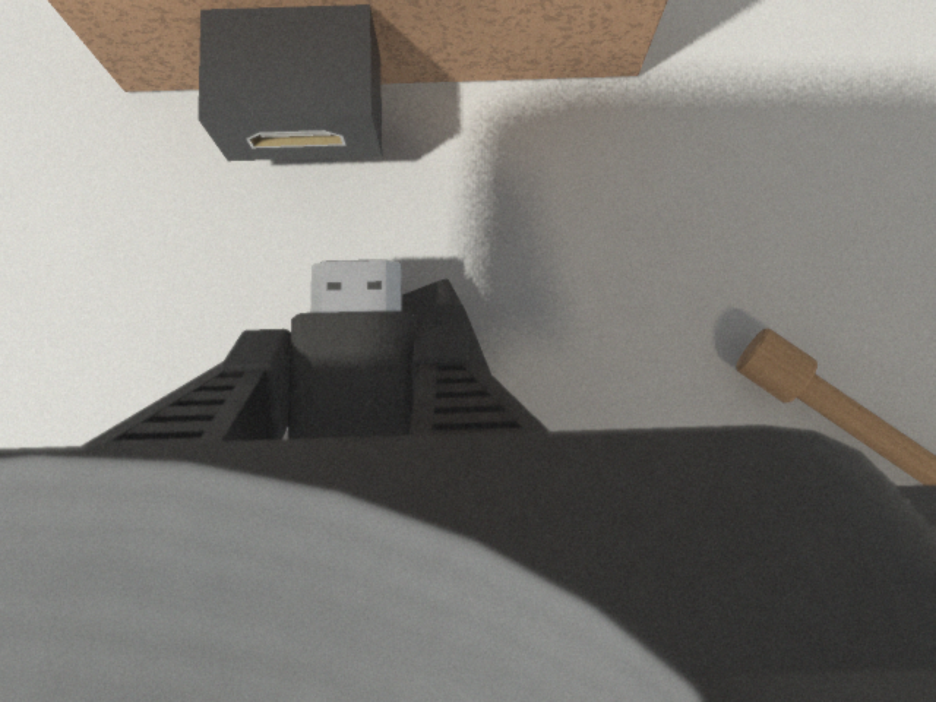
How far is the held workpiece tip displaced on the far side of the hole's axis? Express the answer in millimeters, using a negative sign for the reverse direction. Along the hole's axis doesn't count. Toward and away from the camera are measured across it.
-1
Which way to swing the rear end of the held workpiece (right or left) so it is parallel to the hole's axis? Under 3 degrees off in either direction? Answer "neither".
neither
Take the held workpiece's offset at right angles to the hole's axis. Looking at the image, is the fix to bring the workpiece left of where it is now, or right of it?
The fix is to bring it left.
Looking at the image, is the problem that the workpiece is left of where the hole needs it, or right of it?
It's right of it.
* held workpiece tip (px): [356, 264]
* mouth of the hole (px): [295, 139]
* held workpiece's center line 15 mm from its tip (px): [355, 357]
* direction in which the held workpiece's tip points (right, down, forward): [-0.02, -0.97, 0.24]
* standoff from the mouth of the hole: 21 mm
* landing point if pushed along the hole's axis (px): [355, 137]
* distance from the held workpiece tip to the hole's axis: 10 mm
